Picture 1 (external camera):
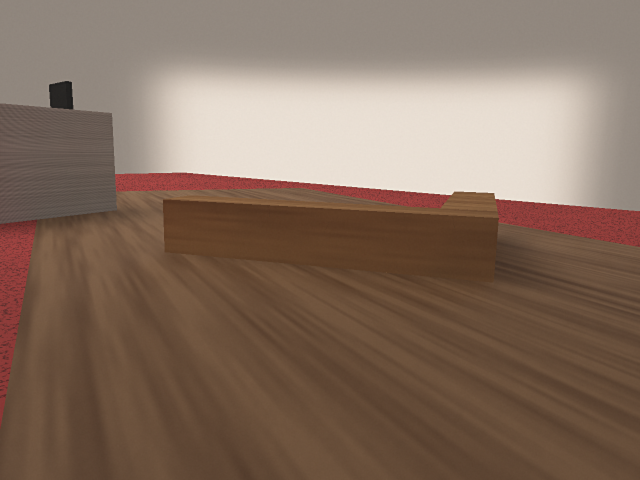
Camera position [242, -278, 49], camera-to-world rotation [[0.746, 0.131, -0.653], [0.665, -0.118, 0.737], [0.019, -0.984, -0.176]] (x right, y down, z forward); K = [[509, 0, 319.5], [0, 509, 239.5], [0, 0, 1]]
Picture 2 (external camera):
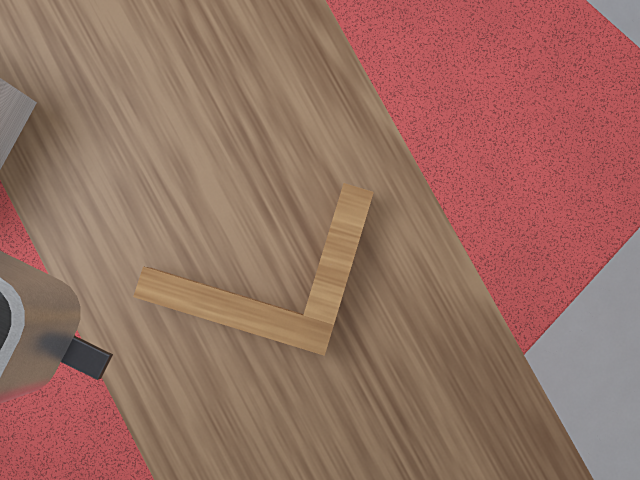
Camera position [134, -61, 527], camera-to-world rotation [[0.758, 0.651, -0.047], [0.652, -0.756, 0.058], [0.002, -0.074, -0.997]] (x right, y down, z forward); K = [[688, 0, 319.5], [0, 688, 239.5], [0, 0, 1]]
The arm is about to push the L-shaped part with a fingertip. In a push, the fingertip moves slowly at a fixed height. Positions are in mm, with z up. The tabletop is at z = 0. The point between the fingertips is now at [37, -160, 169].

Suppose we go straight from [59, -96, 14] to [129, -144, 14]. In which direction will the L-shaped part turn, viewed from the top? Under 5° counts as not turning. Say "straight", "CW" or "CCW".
CCW
